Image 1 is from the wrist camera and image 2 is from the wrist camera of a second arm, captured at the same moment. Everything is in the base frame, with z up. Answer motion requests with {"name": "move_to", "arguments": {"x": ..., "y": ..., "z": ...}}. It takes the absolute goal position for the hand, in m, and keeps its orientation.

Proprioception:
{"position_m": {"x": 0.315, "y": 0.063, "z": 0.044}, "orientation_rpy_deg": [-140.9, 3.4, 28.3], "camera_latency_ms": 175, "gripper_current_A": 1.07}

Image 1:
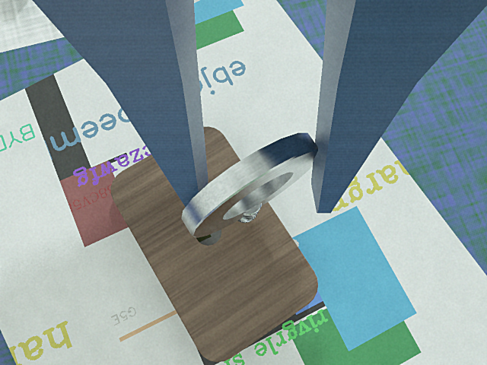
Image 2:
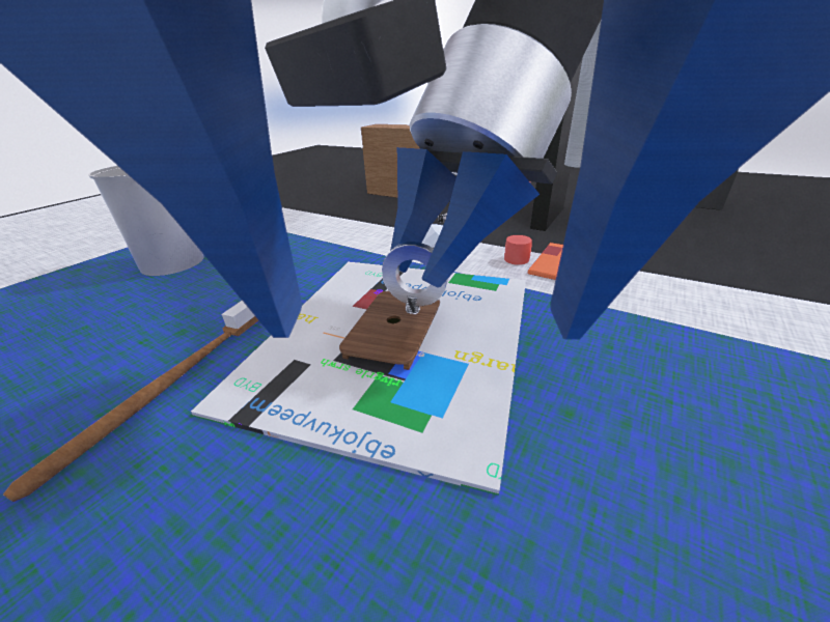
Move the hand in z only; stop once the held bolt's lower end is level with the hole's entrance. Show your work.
Now at {"x": 0.315, "y": 0.063, "z": 0.044}
Move by {"x": 0.000, "y": 0.000, "z": -0.009}
x: 0.315 + 0.000 = 0.315
y: 0.063 + 0.000 = 0.063
z: 0.044 - 0.009 = 0.035
Answer: {"name": "move_to", "arguments": {"x": 0.315, "y": 0.063, "z": 0.035}}
